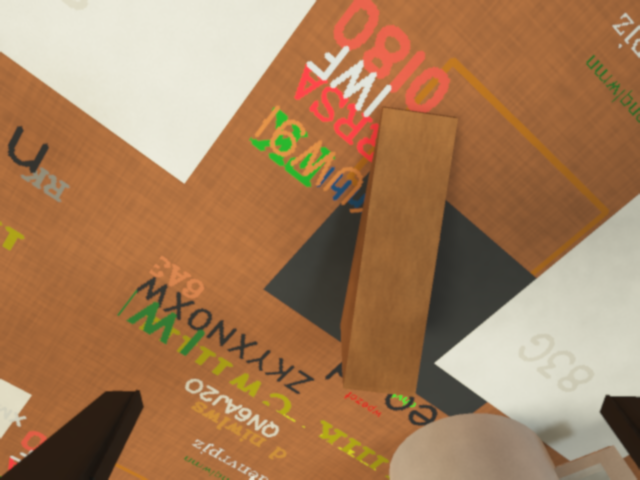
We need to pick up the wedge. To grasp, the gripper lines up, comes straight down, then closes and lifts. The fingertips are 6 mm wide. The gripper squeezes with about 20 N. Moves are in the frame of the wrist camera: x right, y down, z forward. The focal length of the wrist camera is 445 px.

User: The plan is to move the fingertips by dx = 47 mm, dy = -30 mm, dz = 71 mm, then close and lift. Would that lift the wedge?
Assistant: Yes

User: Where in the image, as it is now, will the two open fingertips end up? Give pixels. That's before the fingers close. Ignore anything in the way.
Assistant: (329, 259) and (607, 260)
